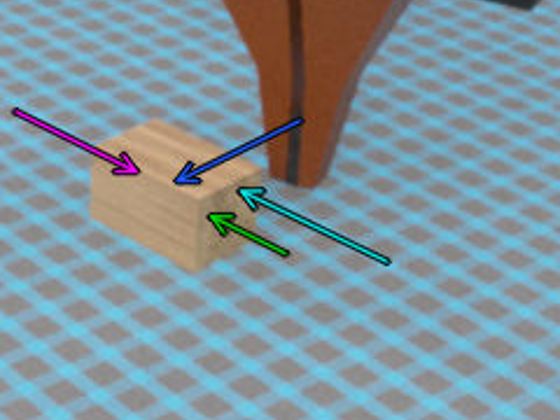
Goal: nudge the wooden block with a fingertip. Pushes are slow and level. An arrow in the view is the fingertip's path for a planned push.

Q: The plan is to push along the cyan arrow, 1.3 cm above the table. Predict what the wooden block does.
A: It slides, and turns counterclockwise by about 15° (seen from above).
